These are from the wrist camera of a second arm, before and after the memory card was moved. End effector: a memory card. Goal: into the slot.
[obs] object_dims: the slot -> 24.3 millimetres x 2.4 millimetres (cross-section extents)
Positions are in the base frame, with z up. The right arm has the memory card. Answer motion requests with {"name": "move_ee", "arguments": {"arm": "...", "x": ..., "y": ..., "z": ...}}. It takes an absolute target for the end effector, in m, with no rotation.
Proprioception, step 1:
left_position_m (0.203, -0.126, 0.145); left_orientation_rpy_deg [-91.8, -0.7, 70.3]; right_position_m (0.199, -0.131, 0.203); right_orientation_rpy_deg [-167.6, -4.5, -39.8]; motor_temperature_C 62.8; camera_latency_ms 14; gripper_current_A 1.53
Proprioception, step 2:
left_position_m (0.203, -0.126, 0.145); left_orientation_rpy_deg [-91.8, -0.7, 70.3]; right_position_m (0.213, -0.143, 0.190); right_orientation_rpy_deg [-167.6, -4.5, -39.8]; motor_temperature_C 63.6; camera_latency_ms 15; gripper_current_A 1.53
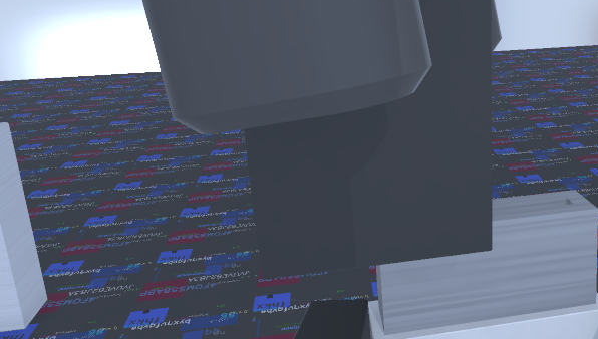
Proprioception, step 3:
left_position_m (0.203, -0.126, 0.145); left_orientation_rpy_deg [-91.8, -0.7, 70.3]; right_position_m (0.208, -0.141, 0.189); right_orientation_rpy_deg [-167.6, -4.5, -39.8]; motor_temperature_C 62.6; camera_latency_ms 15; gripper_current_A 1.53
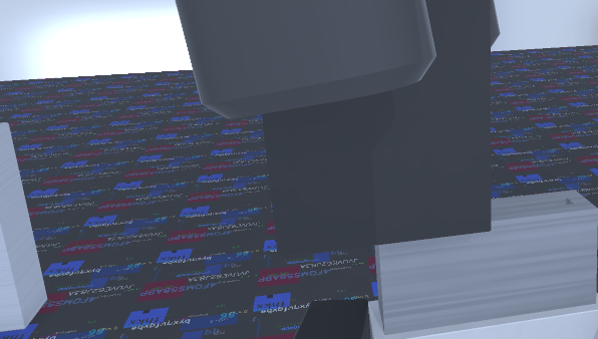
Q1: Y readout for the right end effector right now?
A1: -0.141
